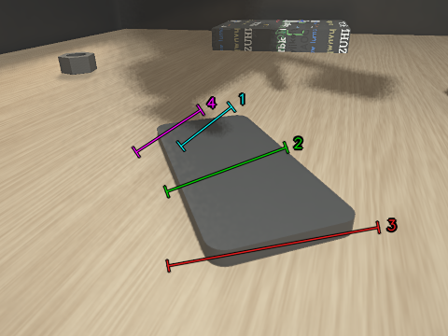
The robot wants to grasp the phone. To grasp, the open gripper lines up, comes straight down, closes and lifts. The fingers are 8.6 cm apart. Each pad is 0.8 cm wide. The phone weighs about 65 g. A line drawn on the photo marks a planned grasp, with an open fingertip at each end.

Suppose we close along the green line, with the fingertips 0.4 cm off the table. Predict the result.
It's held firmly, and lifts cleanly.
